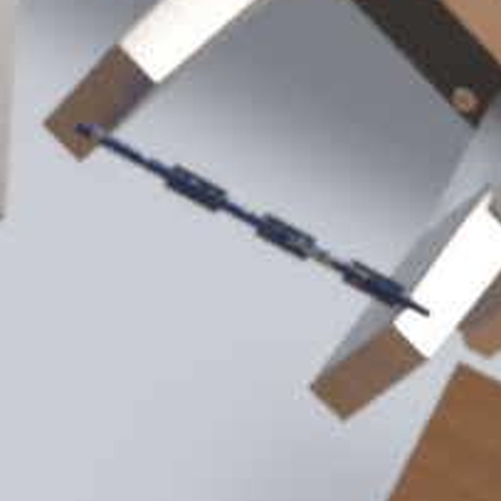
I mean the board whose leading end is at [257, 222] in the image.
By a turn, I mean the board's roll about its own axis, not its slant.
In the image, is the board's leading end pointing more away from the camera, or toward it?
toward

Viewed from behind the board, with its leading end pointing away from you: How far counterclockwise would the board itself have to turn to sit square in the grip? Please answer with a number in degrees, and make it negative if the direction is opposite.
17

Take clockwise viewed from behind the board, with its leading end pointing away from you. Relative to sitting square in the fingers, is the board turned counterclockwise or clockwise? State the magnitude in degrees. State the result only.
clockwise, 17 degrees

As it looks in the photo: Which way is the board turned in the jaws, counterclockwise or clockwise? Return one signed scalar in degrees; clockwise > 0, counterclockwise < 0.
-17
